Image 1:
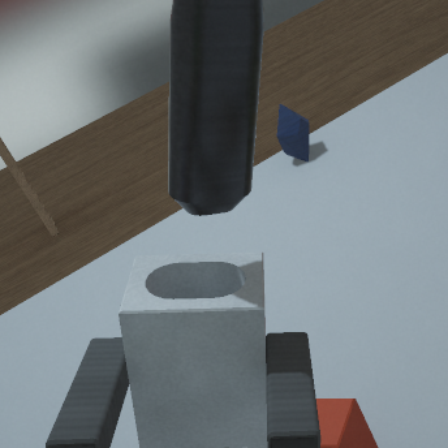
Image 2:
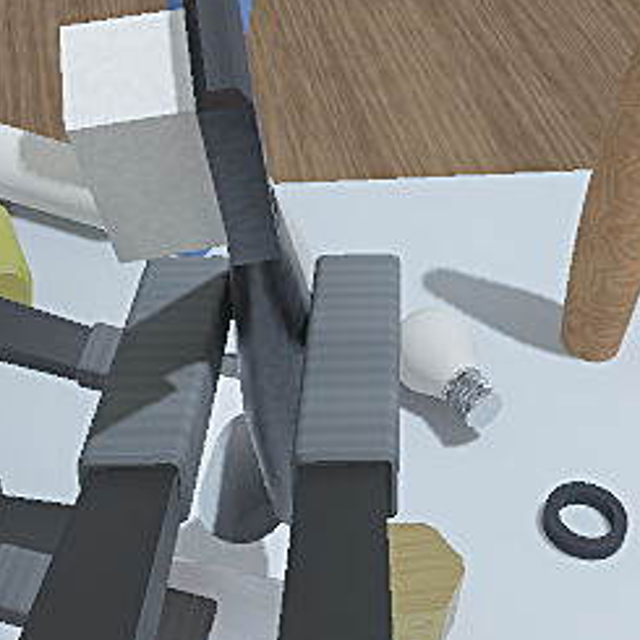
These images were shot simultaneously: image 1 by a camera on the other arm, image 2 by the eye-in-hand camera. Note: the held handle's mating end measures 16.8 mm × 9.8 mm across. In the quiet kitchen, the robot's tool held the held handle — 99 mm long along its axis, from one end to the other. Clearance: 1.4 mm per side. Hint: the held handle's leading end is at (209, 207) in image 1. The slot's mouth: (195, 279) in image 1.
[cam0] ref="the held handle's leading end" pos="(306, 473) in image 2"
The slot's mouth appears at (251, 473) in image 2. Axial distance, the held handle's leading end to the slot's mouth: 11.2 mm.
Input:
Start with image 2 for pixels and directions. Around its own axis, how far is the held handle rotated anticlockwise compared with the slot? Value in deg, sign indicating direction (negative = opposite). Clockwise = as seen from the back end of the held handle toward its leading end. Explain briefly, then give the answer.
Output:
Across its leading end, its midline runs from (283, 478) to (328, 469)
Matched to the slot, that would run from (284, 468) to (327, 478)
So it's rolled about 24° anticlockwise
So: +24
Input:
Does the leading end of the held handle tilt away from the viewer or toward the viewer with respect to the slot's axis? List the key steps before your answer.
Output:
Leading end at (306, 473)
50 mm back along its center line: (273, 317)
If it were straight, that would be at (288, 274)
The difference has a component of 39.3 px toward the viewer
At about 8.59 px/mm, that's 39.3 / 8.59 = 4.6 mm
Its back end leans asin(4.6 / 50) = 5° that way, so its leading end points away from the viewer
So: away
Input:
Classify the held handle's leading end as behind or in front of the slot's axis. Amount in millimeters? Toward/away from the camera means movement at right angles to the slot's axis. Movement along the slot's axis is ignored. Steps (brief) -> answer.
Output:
Image 2: leading end at (306, 473), slot at (251, 473)
Image 1: leading end at (209, 207), slot at (195, 279)
Let g be the gap along the axis, d the offset away from image 2's camera, and s the offset to the right in image 2
s ≈ 7.1 mm
In image 2 it looks -1.5 mm out along the axis: 0.4 g + 0.92 d - 0.04 s = -1.5
In image 1 it looks 14.1 mm out along the axis: 0.83 g - 0.15 d + 0.54 s = 14.1
Solving: g = 11.2 mm, d = -6.2 mm
So: in front, 6.2 mm
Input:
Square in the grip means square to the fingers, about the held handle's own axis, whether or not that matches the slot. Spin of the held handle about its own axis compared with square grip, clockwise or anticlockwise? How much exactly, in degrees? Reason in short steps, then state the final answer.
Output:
Across its leading end, its midline runs from (283, 478) to (328, 469)
Square in the fingers, that would run from (283, 473) to (328, 473)
So it's rolled about 11° anticlockwise
So: anticlockwise, 11°
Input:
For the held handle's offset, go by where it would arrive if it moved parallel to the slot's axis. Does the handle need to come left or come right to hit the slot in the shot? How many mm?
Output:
Left, 7.1 mm
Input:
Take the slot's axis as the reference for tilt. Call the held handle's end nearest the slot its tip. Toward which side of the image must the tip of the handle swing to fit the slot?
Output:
Left
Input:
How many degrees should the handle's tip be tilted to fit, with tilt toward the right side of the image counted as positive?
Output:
-2°
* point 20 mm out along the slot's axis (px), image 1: (187, 188)
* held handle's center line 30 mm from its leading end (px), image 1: (216, 60)
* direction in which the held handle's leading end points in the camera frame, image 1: [-0.10, 0.87, 0.48]
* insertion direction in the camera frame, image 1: [0.00, 0.88, 0.48]
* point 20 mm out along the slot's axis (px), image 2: (241, 409)
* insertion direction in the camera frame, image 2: [-0.05, 0.66, 0.75]
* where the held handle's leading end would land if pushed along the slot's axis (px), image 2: (309, 507)
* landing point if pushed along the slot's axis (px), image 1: (213, 254)
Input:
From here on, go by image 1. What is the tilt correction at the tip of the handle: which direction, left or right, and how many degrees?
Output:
Right, 6°
